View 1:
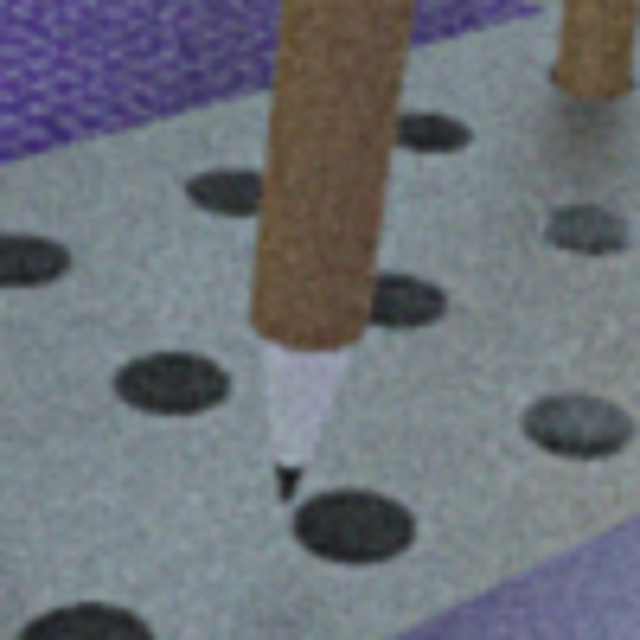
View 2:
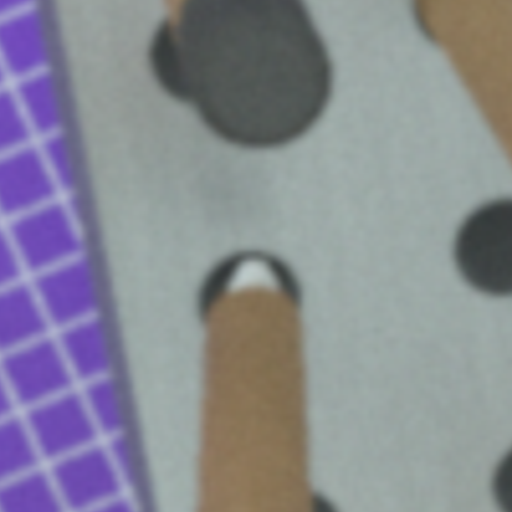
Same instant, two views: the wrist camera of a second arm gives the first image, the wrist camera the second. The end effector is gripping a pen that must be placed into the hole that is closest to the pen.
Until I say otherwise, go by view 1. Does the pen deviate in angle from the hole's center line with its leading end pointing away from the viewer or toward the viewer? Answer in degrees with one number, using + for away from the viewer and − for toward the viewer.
5.2
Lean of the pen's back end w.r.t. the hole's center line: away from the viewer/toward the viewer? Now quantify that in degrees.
toward, 5.2°
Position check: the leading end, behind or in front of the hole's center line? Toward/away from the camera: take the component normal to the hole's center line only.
in front
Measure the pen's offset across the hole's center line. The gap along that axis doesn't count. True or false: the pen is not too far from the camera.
True
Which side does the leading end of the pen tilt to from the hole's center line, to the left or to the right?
left
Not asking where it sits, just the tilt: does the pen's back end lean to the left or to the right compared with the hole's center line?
right
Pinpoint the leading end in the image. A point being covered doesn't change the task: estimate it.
(285,499)
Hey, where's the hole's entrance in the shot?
(354,526)
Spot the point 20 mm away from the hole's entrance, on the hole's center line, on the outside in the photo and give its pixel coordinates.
(370,286)
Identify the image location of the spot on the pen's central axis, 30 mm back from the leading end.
(332,134)
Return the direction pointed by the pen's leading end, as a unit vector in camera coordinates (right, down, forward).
[-0.17, 0.79, 0.59]
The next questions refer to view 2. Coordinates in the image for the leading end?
(254,255)
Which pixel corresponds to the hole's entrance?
(249,300)
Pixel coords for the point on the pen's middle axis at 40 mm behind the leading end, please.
(254,469)
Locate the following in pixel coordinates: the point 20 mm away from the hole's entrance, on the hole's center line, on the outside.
(277,397)
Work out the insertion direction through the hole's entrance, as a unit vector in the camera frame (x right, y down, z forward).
[-0.14, -0.23, 0.96]
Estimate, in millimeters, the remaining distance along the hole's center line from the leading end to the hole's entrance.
4.2 mm
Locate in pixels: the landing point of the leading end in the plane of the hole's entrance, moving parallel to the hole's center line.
(249,237)
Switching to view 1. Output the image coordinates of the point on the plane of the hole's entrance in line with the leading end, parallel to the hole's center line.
(282,548)
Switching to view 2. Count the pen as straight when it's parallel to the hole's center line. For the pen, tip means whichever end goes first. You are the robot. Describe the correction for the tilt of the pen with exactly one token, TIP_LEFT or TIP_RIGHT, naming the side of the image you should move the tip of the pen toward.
TIP_LEFT
